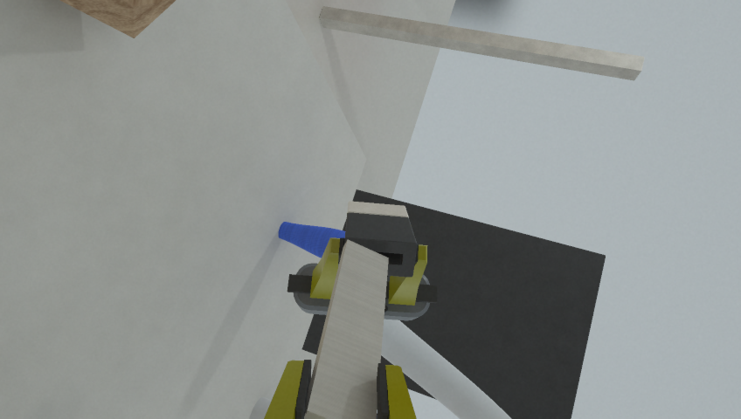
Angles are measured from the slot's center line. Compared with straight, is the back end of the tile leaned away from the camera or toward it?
Away from the camera
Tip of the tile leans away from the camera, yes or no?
No
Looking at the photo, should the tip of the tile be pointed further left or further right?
It should be pointed further left.
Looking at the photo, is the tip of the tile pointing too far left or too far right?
It's pointing too far right.
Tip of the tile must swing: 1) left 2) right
1
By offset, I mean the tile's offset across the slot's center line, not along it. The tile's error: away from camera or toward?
Toward the camera.
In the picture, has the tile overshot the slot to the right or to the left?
It has overshot to the left.
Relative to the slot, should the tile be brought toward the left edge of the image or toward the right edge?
It should be brought toward the right edge.
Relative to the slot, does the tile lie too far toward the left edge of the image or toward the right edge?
It lies too far toward the left edge.
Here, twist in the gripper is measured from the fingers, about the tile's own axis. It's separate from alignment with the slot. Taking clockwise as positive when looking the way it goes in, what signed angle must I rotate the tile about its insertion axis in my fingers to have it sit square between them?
-22°
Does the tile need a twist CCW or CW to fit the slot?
It needs a 21° twist CCW.
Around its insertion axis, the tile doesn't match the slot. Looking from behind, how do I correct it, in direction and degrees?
Counter-clockwise by 21°
